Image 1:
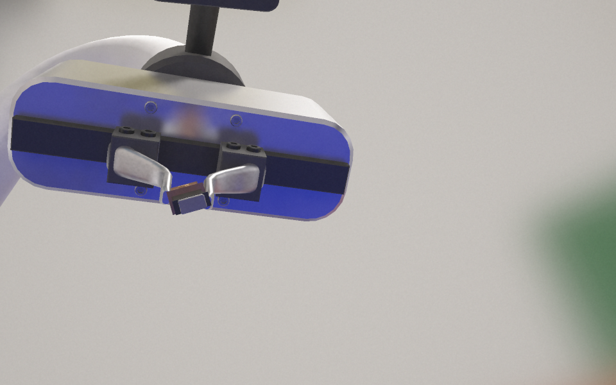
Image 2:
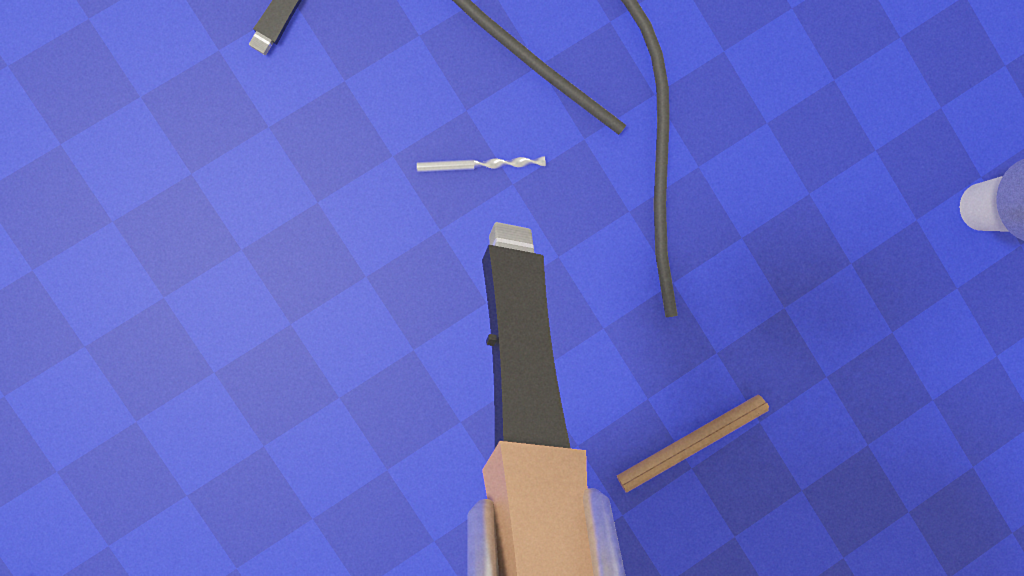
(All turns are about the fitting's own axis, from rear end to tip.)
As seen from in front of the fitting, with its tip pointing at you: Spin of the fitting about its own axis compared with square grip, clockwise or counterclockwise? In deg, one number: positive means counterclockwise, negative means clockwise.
23
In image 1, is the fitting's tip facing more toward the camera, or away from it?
Toward
